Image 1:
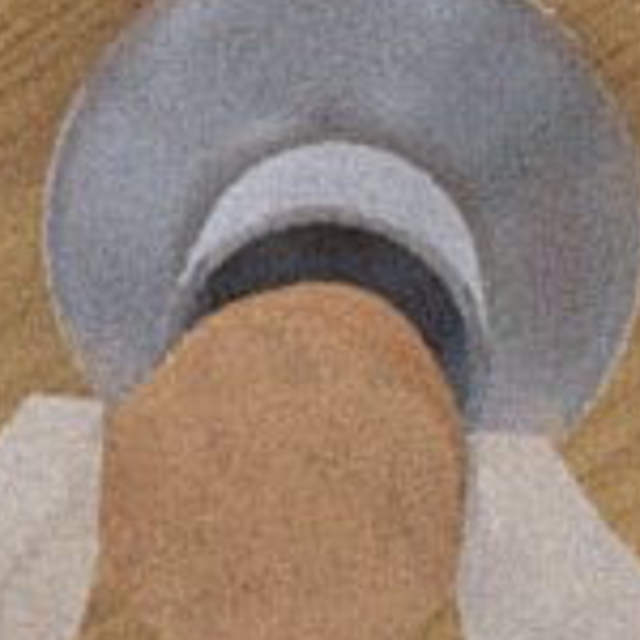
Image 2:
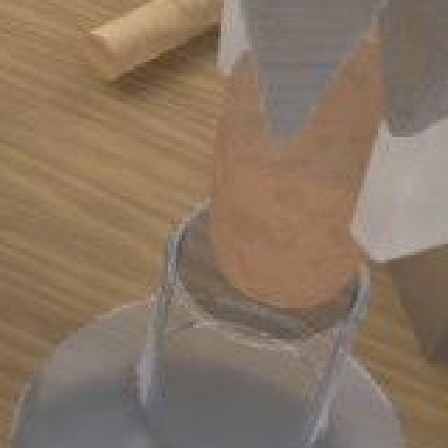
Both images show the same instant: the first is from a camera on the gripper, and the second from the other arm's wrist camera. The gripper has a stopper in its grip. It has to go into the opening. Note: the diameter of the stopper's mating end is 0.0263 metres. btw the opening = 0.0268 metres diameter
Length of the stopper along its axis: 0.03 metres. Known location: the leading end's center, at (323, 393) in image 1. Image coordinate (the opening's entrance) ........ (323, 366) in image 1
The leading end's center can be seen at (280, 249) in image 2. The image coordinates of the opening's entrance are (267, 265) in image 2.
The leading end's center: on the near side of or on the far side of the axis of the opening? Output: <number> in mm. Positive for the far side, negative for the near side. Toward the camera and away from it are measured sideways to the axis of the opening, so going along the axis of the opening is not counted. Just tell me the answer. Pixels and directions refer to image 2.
1.3
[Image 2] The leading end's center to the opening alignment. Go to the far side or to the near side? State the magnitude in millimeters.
1.3 mm to the near side
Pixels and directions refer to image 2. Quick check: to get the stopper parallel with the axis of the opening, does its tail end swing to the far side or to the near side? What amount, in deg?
3° to the far side
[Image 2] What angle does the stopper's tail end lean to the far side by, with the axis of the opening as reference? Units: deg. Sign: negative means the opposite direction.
-3
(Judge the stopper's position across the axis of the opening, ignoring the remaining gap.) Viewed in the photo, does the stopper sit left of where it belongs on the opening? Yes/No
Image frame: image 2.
No
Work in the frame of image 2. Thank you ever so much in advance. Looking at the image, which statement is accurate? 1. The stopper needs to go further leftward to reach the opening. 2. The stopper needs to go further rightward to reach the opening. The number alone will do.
1
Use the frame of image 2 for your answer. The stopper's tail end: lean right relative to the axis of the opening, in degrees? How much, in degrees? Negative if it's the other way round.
3
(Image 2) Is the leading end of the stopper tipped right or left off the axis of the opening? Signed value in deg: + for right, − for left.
-3
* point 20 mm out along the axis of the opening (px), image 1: (313, 436)
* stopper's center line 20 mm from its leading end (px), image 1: (294, 465)
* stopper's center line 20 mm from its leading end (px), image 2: (314, 159)
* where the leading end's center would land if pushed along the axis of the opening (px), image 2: (277, 261)
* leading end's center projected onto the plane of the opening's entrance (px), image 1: (324, 384)
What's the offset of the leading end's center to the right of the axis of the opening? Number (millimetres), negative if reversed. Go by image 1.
0.3
